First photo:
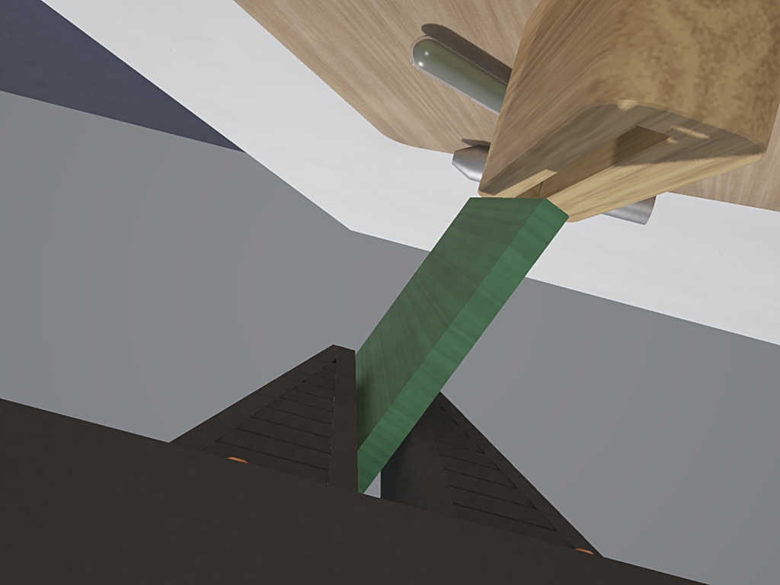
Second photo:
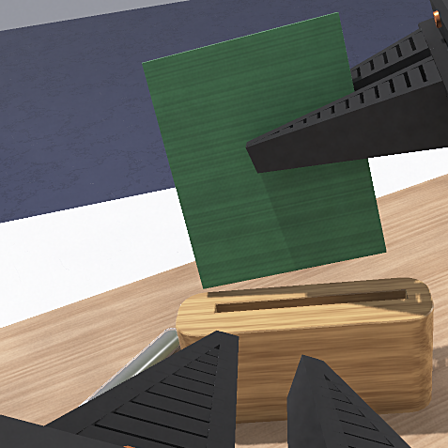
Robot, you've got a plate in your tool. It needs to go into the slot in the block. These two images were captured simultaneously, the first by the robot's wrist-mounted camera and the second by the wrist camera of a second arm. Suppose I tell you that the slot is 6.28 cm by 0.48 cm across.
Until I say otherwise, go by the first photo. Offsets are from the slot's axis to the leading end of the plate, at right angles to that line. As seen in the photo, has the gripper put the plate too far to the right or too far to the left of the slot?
It has put it too far to the left.
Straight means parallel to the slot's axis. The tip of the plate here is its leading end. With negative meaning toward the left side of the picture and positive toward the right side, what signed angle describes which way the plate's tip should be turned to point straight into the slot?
-21°
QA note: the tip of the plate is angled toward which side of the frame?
Right
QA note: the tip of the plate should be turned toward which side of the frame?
Left
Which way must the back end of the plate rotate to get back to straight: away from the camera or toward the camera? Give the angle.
Toward the camera, 4°
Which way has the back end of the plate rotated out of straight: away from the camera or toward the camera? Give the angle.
Away from the camera, 4°
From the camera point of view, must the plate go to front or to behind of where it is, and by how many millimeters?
To front, 2.5 mm
